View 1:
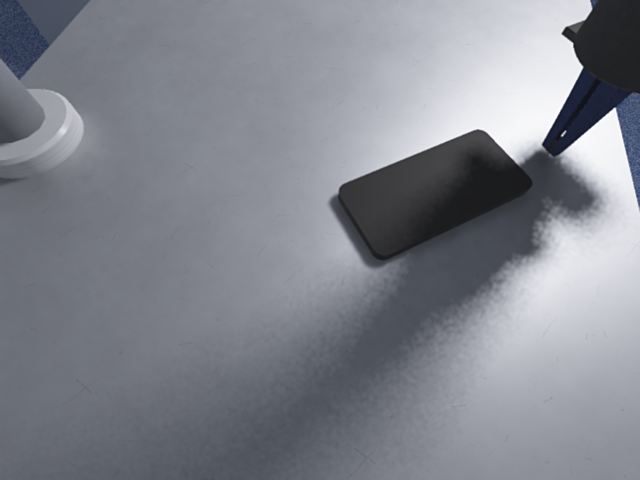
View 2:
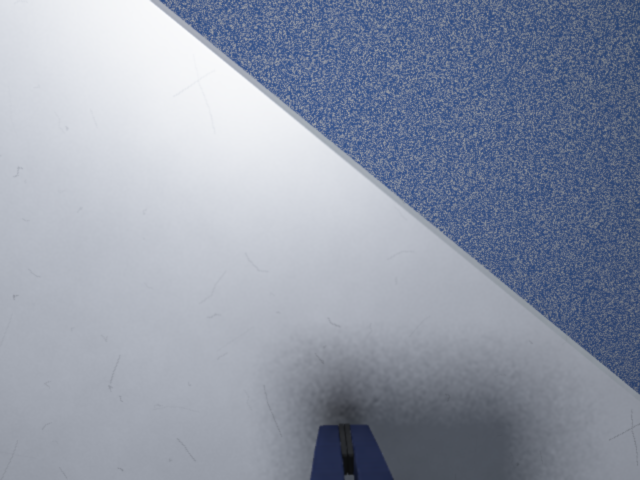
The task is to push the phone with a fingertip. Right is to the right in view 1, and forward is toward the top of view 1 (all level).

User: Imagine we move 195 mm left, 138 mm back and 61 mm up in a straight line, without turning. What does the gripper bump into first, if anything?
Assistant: Nothing
